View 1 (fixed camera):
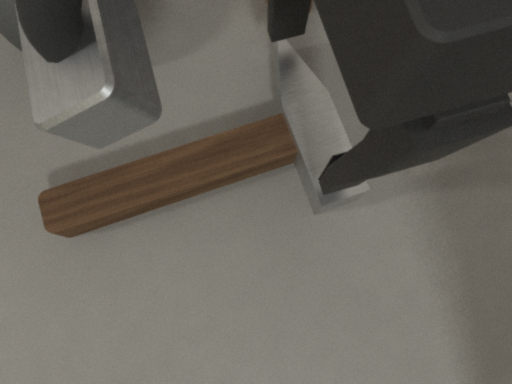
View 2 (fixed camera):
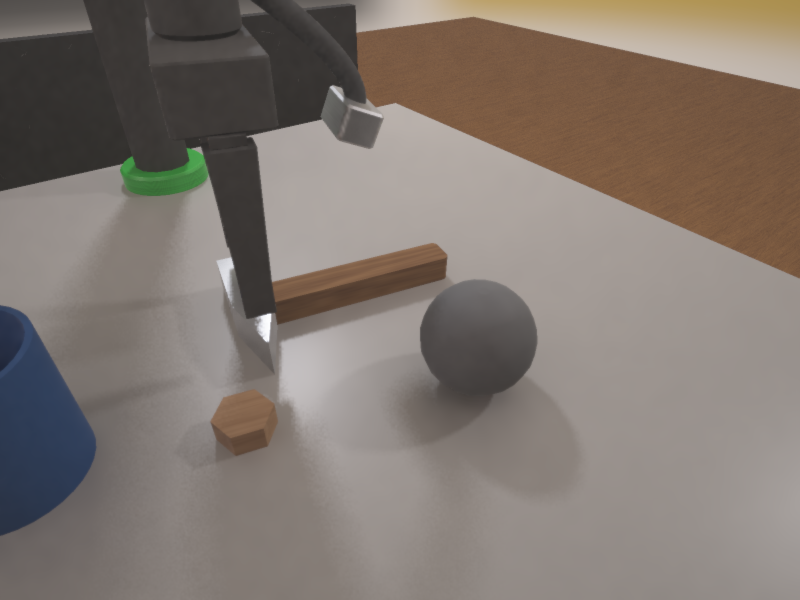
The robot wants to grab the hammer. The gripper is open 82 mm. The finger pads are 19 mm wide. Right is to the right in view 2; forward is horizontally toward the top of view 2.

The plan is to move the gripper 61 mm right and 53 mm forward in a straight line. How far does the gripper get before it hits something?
All the way
